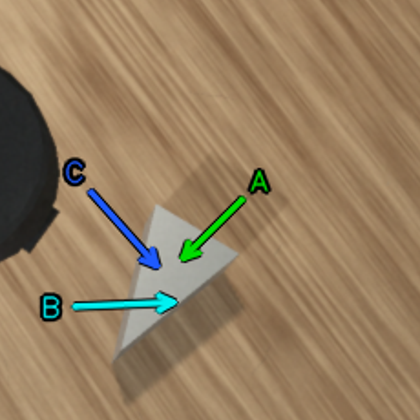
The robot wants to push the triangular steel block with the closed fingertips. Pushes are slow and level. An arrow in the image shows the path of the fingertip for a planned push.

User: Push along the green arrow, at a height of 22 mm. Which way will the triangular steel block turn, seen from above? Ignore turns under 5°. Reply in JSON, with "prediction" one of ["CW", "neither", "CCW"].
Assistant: {"prediction": "neither"}
